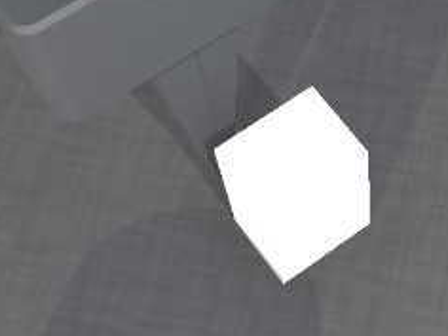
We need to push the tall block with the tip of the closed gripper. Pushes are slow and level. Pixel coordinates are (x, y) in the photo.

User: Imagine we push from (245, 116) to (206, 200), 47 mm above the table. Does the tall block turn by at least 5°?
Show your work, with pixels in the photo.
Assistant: In the photo, it goes mostly down.
The center of mass is at (297, 189). Projected to the push's height, it's at (294, 169).
The push's line passes left of the center of mass.
Pushing down, left of the center of mass, turns it counterclockwise.
Answer: Yes.
